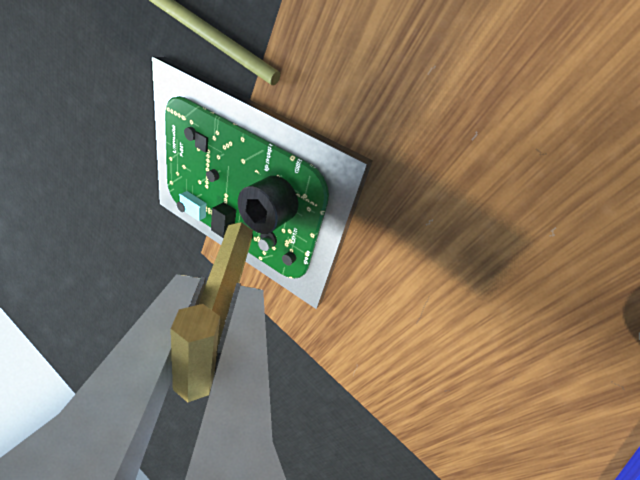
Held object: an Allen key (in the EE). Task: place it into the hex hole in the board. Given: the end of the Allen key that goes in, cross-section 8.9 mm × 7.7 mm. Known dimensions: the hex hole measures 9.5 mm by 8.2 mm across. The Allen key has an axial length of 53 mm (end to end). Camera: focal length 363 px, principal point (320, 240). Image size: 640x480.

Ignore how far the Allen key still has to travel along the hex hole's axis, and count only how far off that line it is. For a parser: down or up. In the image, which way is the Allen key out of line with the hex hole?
down
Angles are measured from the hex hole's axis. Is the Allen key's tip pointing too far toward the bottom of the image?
No
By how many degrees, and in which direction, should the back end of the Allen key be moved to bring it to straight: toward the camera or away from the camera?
20°, away from the camera
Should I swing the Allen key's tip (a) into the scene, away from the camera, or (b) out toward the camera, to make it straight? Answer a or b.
b
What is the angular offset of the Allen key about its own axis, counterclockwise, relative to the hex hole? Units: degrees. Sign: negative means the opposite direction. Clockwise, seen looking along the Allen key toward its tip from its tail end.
0
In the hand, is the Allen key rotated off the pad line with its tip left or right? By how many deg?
0°
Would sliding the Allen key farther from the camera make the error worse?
Yes
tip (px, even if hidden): (240, 232)
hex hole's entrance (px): (256, 211)
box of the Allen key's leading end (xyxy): [229, 223, 251, 241]
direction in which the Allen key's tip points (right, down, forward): [0.03, -0.62, 0.78]
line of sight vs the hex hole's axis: 49°
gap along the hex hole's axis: 5 mm
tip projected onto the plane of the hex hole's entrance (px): (250, 226)
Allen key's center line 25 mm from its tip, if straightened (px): (176, 271)
